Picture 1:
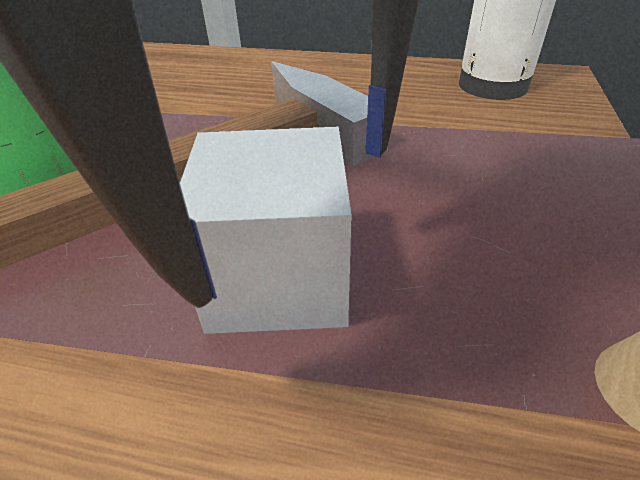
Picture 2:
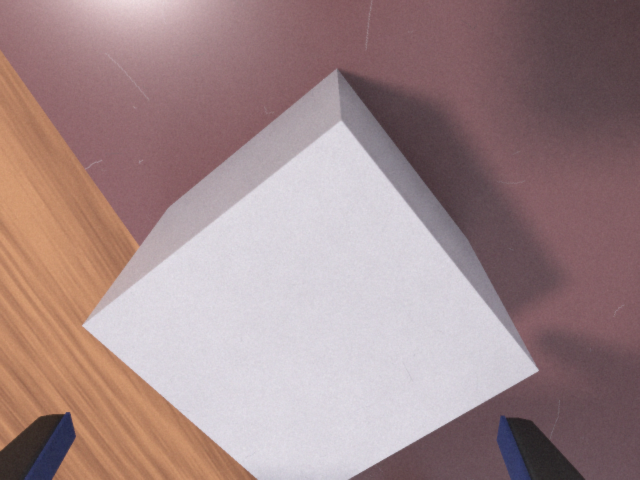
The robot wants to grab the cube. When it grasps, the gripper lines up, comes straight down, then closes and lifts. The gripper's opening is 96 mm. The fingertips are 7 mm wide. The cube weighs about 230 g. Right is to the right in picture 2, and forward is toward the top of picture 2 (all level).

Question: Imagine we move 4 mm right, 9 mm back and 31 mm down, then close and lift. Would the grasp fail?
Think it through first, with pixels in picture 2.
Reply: Open fingertips: (139, 370) and (478, 372)
Their height above the table: 26 mm
Way in: clear.
The fingers overlap it by 38 mm from their tips.
They meet a corner or a slope.
That's too steep for friction to hold.
Answer: Yes

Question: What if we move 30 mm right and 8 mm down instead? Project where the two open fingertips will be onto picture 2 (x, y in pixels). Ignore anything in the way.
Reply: (211, 402) and (616, 405)
